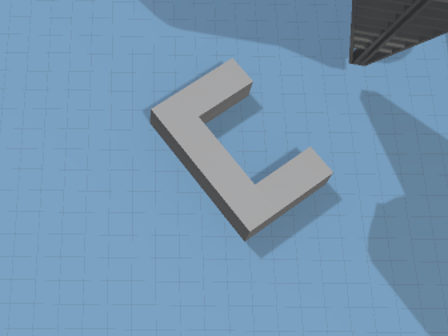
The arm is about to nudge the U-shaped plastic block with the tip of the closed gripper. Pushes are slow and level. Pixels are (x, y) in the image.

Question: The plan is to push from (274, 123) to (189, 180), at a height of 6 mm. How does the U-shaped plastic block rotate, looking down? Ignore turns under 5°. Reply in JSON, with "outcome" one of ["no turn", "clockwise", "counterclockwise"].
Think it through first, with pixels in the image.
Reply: In the image, it goes mostly left.
The center of mass is at (230, 152).
The push's line passes through the center of mass.
Pushing left, through the center of mass, slides it with almost no turn.
Answer: {"outcome": "no turn"}
